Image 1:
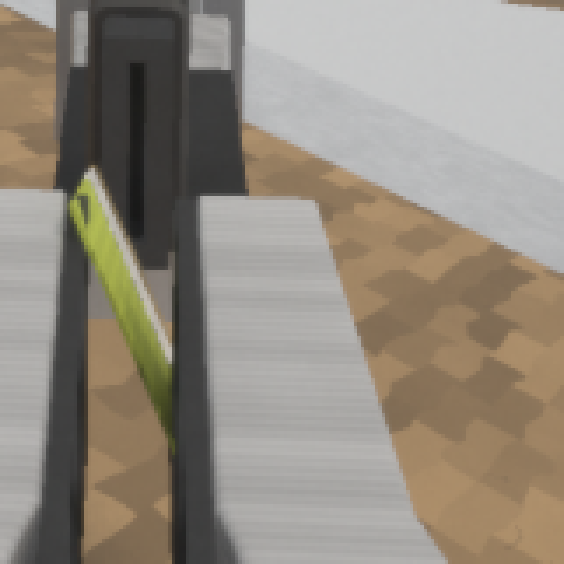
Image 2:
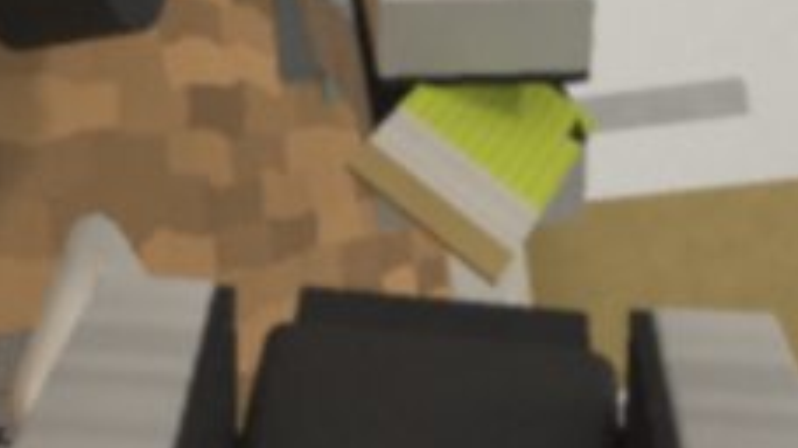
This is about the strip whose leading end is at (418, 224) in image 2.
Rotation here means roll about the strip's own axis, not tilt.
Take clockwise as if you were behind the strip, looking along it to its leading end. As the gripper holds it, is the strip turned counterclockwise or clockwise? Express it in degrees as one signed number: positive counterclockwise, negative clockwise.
26

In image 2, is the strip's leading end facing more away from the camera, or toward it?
toward

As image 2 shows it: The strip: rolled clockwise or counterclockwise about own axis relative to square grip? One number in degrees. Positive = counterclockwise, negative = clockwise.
-26

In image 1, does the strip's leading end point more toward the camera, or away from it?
away
